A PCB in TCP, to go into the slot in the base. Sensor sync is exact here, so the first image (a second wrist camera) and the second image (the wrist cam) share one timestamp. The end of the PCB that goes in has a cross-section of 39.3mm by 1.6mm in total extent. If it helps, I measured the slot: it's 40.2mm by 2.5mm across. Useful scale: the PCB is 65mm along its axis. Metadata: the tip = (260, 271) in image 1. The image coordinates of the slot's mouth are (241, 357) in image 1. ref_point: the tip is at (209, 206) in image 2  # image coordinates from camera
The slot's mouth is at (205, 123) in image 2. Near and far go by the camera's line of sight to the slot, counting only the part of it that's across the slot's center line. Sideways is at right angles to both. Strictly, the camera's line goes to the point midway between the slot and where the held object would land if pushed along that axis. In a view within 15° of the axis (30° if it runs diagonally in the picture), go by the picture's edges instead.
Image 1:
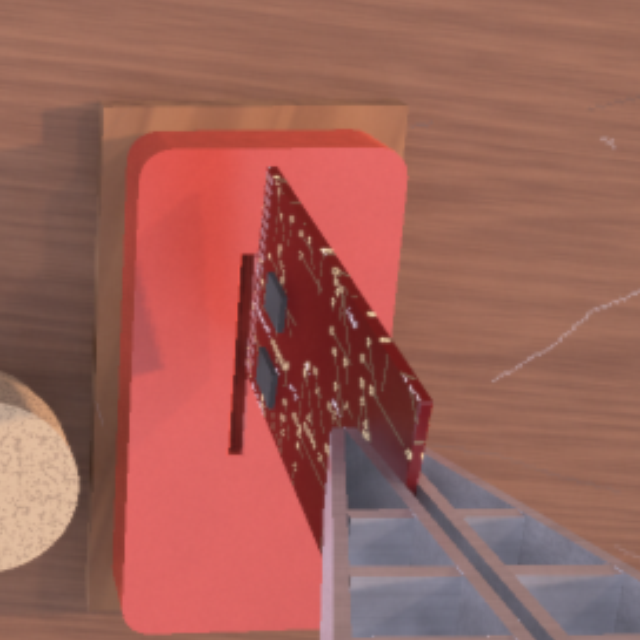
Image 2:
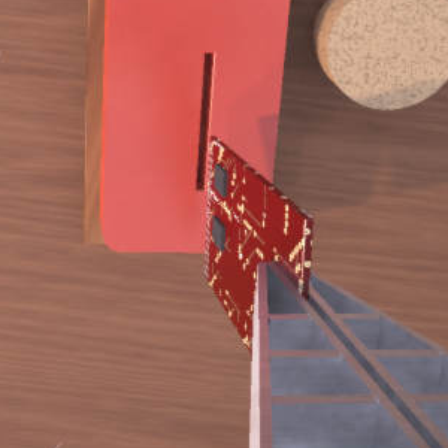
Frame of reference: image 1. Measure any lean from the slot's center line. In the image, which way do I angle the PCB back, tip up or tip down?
Tip down

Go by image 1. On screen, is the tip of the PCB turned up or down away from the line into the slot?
up

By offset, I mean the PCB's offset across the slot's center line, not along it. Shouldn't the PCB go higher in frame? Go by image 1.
No

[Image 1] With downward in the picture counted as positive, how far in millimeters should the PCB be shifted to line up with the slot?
+20.5 mm
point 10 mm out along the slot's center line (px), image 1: (257, 383)
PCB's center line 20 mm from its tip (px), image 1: (292, 335)
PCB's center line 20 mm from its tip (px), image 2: (230, 233)
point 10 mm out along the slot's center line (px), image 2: (213, 136)
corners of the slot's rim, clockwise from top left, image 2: (205, 53), (214, 53), (204, 190), (196, 190)
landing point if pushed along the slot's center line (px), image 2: (202, 192)
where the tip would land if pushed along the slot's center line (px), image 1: (245, 252)

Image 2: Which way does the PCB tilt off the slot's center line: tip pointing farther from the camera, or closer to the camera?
farther

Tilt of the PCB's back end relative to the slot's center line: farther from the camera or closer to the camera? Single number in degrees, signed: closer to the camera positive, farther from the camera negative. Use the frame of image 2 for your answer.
5
